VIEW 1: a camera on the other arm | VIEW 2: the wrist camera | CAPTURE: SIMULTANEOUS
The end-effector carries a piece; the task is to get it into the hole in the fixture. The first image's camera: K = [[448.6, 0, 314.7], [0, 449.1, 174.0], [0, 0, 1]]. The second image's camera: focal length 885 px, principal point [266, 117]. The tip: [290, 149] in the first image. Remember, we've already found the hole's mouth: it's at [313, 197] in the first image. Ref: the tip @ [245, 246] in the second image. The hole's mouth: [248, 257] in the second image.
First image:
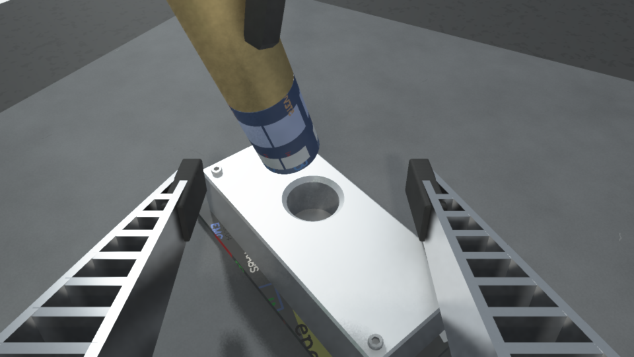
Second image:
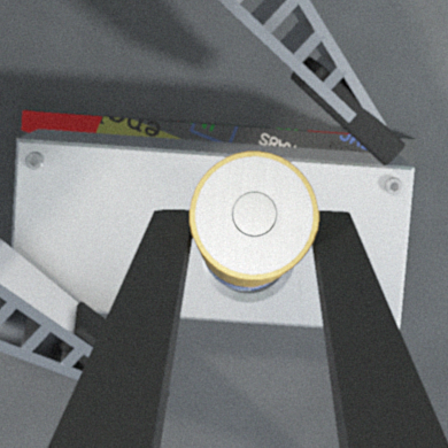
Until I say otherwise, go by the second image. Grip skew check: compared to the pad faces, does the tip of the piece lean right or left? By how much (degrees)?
left, 1.5°

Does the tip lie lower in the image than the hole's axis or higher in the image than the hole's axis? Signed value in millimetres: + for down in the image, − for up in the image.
-11.2

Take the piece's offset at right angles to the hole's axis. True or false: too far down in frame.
False

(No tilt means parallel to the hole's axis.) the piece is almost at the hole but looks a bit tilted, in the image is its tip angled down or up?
its tip is angled down.

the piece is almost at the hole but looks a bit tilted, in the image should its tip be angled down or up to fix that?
its tip should be angled up.
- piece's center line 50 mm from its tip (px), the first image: [234, 34]
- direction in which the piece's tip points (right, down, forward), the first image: [0.24, 0.54, 0.81]
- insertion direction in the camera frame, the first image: [0.01, 0.71, 0.70]
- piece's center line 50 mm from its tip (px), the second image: [251, 226]
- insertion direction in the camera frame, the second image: [-0.03, -0.09, 1.00]
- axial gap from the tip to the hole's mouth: 33.7 mm
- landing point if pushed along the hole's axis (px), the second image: [245, 217]
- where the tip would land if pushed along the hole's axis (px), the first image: [293, 213]

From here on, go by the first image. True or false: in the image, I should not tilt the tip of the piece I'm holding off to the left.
False

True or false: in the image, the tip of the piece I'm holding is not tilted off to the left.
True
